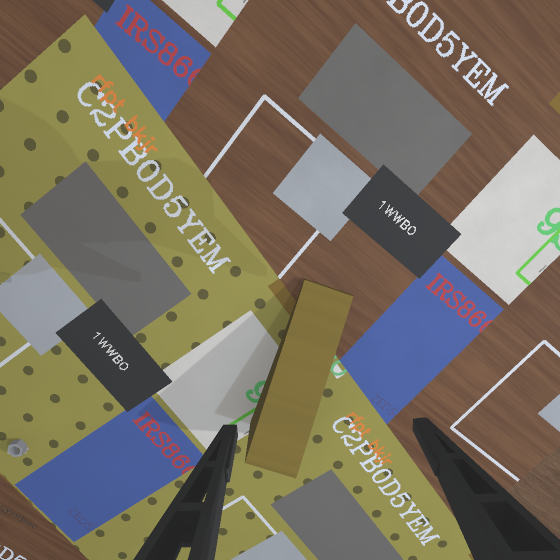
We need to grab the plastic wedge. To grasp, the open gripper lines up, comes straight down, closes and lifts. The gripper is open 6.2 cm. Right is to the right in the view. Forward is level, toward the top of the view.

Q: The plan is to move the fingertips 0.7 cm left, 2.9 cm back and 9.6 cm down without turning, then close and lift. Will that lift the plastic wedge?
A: Yes

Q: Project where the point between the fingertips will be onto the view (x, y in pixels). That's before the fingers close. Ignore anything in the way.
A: [297, 371]
